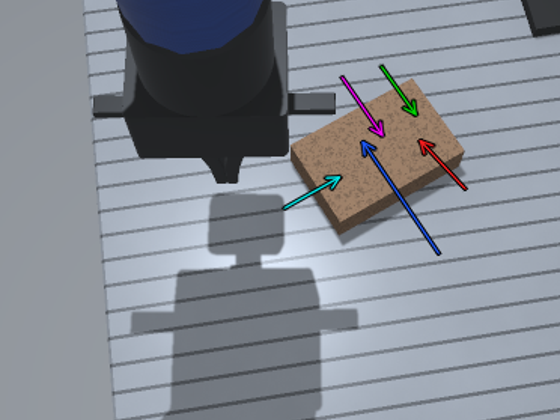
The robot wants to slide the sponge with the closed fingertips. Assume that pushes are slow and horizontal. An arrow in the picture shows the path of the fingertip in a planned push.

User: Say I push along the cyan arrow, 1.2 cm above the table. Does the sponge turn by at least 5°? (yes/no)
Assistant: no
